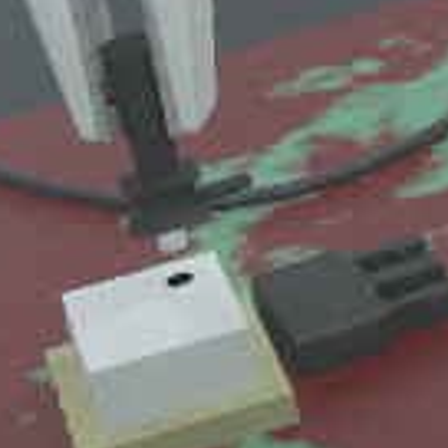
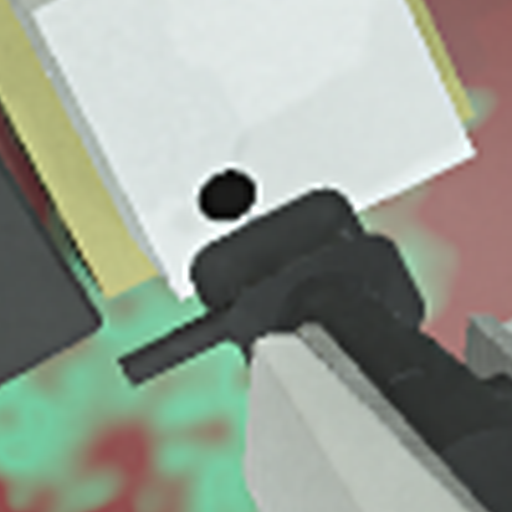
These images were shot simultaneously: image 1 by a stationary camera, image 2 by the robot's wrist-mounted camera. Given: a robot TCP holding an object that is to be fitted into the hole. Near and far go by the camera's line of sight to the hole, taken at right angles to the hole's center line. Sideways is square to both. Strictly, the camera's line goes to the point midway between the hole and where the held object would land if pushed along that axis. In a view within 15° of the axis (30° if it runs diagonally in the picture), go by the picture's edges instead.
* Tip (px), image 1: (174, 246)
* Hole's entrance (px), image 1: (179, 279)
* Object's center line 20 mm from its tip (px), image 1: (155, 160)
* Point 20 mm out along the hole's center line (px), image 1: (161, 194)
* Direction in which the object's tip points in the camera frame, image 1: [0.12, 0.94, 0.32]
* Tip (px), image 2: (256, 238)
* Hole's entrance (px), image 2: (227, 196)
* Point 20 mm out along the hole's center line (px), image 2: (311, 288)
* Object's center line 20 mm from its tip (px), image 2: (346, 337)
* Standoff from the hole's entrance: 0.72 cm
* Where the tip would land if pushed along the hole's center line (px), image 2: (228, 207)
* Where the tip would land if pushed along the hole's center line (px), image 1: (180, 276)
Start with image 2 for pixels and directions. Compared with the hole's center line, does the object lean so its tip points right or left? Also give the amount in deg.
0°
